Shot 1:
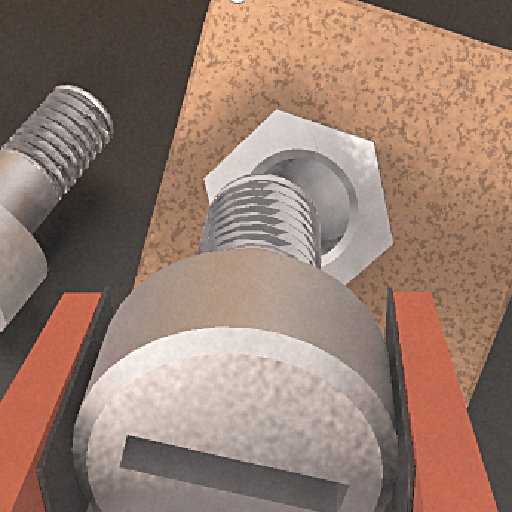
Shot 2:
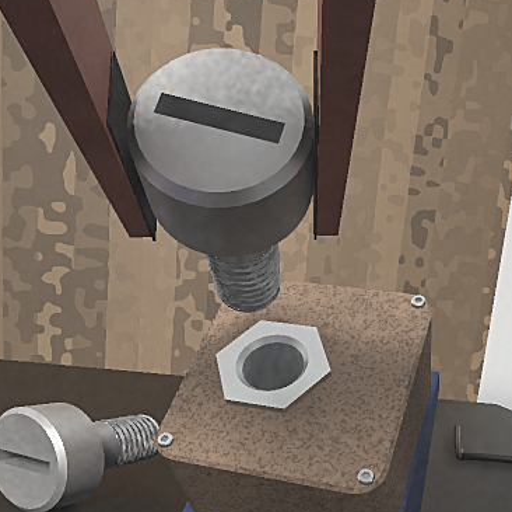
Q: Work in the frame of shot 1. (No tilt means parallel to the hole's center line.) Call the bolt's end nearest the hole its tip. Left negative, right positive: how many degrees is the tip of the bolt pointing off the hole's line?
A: -8°

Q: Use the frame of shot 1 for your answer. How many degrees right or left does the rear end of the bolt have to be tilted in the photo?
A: 8° left.

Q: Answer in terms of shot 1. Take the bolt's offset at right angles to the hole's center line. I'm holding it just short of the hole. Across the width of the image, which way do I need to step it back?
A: To the right.

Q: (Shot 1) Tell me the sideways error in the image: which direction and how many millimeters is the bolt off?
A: Left, 0.6 mm

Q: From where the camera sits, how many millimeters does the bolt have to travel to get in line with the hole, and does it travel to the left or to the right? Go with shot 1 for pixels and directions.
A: 0.6 mm, to the right

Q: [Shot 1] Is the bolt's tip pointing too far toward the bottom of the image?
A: No

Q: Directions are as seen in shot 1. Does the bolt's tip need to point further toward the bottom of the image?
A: Yes

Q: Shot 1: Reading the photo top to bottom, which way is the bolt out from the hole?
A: Toward the top

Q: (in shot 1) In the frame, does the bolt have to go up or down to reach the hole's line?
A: It has to go down in the frame.

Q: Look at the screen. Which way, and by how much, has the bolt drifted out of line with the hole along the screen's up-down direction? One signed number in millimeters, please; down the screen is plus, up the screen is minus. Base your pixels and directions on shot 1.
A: -1.1 mm
